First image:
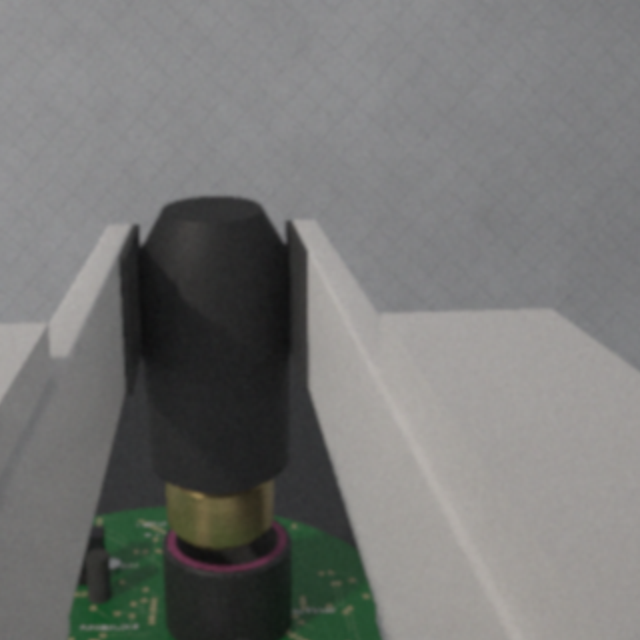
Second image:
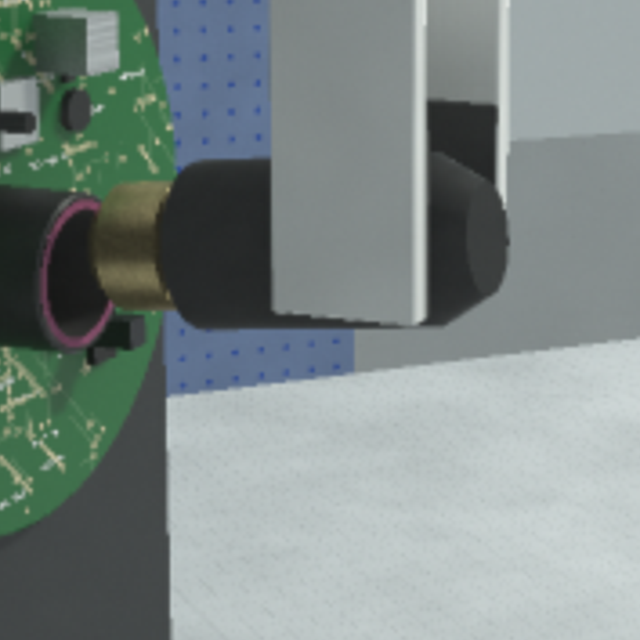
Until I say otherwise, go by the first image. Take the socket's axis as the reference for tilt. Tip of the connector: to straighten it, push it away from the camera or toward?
Toward
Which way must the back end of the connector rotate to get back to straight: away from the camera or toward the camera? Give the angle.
Away from the camera, 6°
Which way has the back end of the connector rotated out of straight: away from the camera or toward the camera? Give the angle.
Toward the camera, 6°
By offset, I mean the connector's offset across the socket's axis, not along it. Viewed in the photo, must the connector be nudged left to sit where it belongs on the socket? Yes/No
No
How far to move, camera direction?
3.9 mm away from the camera.
